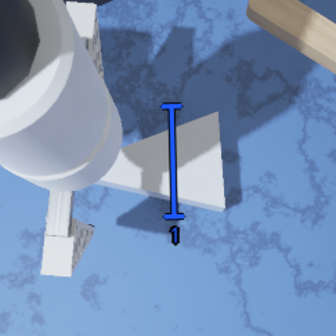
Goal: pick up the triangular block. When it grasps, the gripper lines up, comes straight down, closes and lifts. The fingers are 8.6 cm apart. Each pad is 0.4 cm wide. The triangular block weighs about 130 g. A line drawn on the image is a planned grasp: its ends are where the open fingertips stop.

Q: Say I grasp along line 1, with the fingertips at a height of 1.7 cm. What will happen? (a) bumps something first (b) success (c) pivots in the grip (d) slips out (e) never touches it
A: b
